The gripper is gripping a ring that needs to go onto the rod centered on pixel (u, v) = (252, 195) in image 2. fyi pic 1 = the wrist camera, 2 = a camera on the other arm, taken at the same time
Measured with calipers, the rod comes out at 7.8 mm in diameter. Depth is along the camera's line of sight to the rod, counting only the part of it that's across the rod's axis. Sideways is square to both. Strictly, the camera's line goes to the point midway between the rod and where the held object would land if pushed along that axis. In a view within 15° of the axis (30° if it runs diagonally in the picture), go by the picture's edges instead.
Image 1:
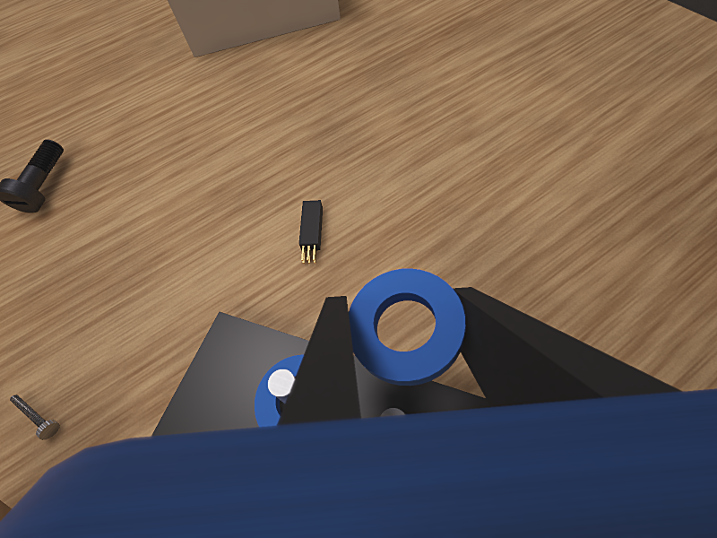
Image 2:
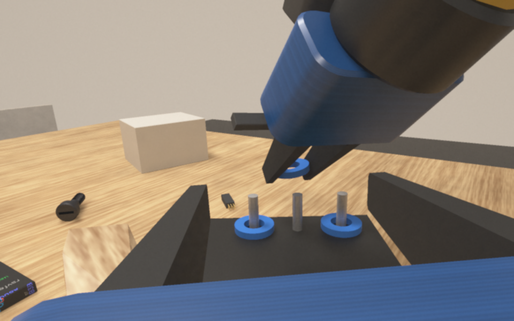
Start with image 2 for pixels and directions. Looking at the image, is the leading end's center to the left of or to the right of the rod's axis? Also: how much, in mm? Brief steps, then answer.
Leading end at x=290, y=171, rod at x=252, y=195
Gap along the axis ≈ 10.9 mm
Pushed straight on, it lands at x=290, y=183
Its miss has a component of 38.1 px to the right
Scale that way ≈ 1.26 px/mm
Offset = 38.1 / 1.26 = 30.2 mm
=> Right, 30.2 mm
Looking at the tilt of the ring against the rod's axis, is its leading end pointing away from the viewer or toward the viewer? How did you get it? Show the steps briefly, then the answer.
If it were straight, the ring would be seen about 71° from end-on
It's seen about 68° from end-on
Its rear end leans 71 - 68 = 3° toward the viewer, so its leading end points away from the viewer
=> Away
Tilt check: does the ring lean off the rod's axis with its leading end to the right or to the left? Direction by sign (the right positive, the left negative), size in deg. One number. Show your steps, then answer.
Leading end at x=290, y=171
10 mm back along its center line: x=289, y=159
If it were straight, that would be at x=290, y=159
The difference has a component of 1.6 px to the left
At about 1.24 px/mm, that's 1.6 / 1.24 = 1.3 mm
Its rear end leans asin(1.3 / 10) = 7° that way, so its leading end points to the right
=> +7
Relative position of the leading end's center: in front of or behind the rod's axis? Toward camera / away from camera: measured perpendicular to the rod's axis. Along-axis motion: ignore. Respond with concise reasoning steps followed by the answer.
Image 2: leading end at x=290, y=171, rod at x=252, y=195
Image 1: leading end at x=406, y=328, rod at x=281, y=382
Let g be the gap along the axis, d the offset away from image 2's camera, and s the offset to the right in image 2
s ≈ 30.2 mm
In image 2 it looks 18.3 mm out along the axis: 0.92 g + 0.39 d - 0.03 s = 18.3
In image 1 it looks -32.2 mm across the axis (down is positive): -0.94 d - 0.34 s = -32.2
Solving: g = 11.0 mm, d = 23.3 mm
=> Behind
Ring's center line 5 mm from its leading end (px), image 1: x=404, y=321
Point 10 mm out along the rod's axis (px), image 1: x=271, y=373
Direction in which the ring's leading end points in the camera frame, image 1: [0.23, 0.46, 0.86]
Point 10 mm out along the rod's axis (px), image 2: x=252, y=183
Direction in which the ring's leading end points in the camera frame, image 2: [0.17, 0.93, 0.33]
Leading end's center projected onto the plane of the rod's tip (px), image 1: x=406, y=341
